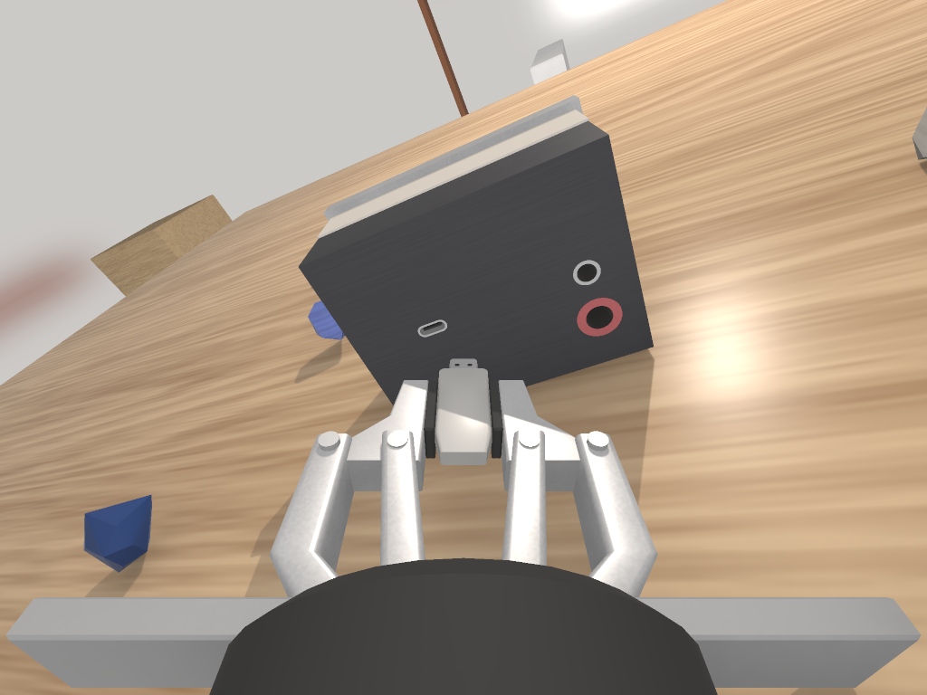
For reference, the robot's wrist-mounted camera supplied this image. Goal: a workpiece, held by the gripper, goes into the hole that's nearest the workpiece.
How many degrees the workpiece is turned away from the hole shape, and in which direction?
23° clockwise

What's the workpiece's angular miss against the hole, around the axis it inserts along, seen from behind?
23 degrees clockwise

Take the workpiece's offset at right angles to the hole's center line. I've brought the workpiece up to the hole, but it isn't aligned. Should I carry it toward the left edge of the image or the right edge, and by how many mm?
The left edge, 10.4 mm
